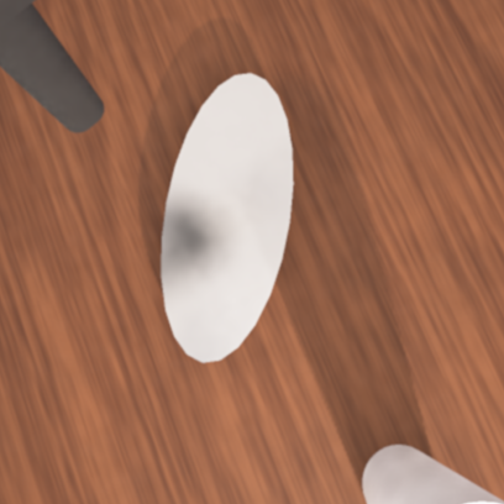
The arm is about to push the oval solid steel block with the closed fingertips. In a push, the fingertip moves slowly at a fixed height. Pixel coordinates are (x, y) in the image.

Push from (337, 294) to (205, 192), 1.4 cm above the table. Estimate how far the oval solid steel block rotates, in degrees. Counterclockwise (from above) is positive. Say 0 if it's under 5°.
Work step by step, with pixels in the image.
In the image, it goes mostly left.
The center of mass is at (228, 214).
The push's line passes through the center of mass.
Pushing left, through the center of mass, slides it with almost no turn.
Answer: 0
